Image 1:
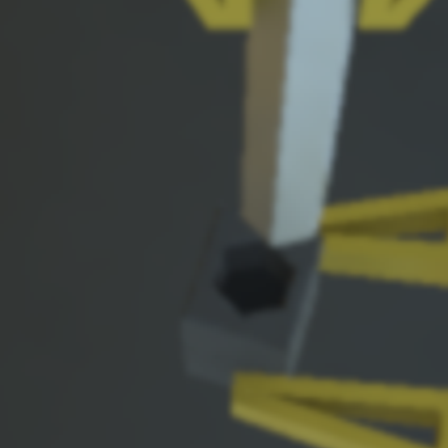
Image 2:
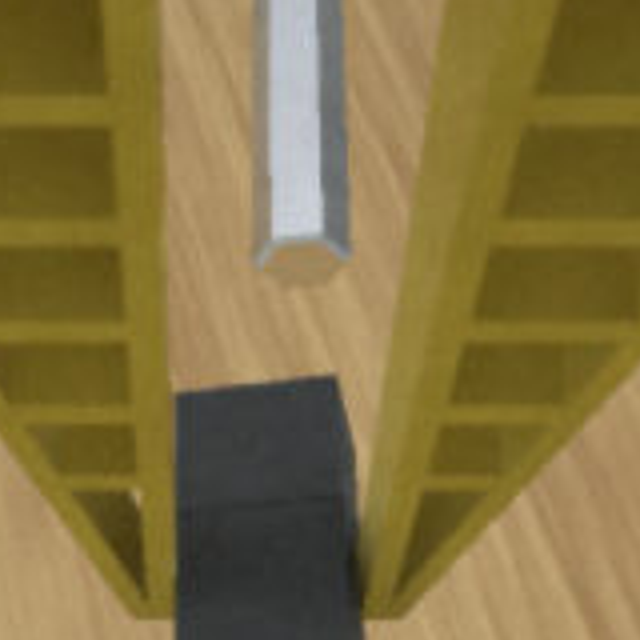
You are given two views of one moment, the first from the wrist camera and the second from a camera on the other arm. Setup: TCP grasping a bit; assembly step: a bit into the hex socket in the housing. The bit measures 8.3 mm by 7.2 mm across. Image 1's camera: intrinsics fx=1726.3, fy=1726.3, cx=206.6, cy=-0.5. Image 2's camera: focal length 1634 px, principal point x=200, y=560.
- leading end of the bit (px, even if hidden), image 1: x=283, y=208
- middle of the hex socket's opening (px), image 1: x=253, y=276
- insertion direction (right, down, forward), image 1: [0.01, 0.43, 0.90]
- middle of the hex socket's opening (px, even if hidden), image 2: x=267, y=417
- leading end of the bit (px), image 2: x=302, y=266
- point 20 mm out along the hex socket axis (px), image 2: x=262, y=220
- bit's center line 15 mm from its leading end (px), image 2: x=299, y=125
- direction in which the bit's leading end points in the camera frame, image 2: [-0.01, 0.90, -0.44]
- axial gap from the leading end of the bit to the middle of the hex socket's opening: 13.3 mm
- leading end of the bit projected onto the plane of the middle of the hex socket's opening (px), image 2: x=307, y=401
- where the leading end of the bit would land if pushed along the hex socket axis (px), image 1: x=279, y=249
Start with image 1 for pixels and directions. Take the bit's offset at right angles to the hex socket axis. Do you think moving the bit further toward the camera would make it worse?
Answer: No
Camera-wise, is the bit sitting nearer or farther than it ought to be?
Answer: farther
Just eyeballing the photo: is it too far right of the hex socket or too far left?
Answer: It's too far right.
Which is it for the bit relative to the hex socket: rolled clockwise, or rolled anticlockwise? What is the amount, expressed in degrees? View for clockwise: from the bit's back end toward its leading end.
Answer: anticlockwise, 2 deg
